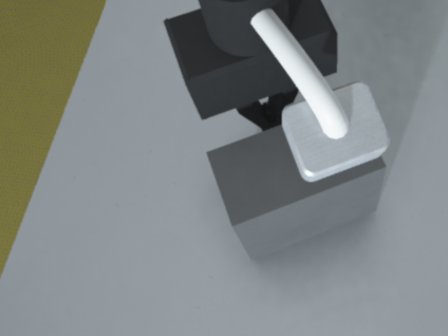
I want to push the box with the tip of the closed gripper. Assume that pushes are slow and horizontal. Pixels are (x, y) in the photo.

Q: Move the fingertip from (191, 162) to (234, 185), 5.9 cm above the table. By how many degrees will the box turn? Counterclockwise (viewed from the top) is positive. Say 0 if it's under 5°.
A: 20
